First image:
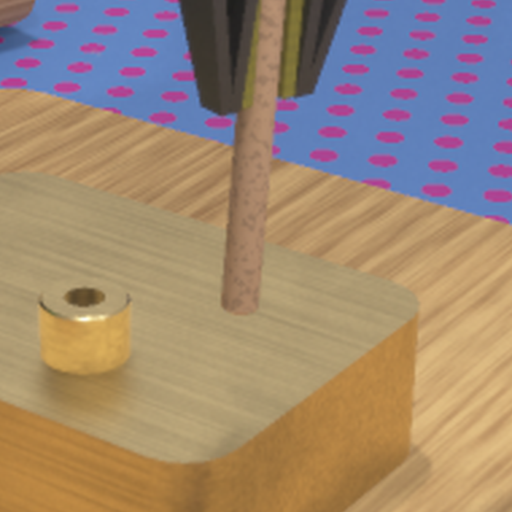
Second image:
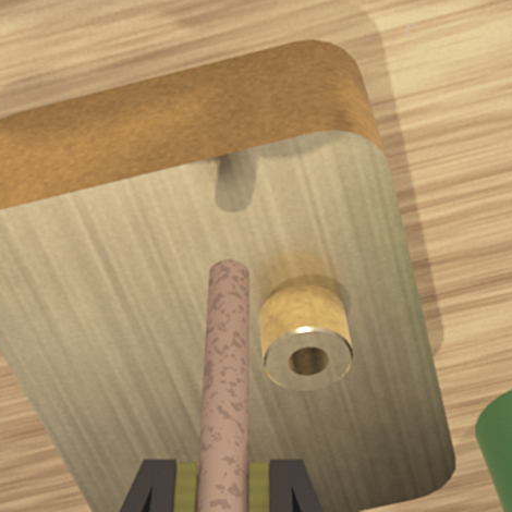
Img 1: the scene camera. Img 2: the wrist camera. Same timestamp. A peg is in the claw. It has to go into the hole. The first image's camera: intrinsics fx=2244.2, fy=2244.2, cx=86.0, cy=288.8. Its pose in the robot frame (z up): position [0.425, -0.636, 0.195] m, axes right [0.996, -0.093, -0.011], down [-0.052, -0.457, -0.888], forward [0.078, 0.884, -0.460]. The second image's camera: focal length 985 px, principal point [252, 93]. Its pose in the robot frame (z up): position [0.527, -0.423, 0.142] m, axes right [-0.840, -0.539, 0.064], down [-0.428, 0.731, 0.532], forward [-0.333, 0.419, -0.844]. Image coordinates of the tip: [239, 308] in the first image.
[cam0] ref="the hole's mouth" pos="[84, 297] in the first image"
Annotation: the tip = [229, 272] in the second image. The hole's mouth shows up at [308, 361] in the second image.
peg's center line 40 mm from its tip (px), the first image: [260, 52]
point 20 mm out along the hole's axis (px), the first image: [83, 177]
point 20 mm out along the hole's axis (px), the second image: [324, 472]
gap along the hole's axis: 3 mm
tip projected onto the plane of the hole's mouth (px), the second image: [228, 258]
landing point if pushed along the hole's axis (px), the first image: [238, 325]

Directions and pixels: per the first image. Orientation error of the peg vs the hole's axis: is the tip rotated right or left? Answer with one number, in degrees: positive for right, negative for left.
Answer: -3

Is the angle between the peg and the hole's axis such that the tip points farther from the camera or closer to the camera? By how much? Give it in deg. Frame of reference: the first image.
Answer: closer, 2 deg

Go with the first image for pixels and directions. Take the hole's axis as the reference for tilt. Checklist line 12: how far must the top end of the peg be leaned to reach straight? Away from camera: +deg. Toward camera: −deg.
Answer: -2°

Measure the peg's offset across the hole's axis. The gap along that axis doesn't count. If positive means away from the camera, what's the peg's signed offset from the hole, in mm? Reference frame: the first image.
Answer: -9 mm

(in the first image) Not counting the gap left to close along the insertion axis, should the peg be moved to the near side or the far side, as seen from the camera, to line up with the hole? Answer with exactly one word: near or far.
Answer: far
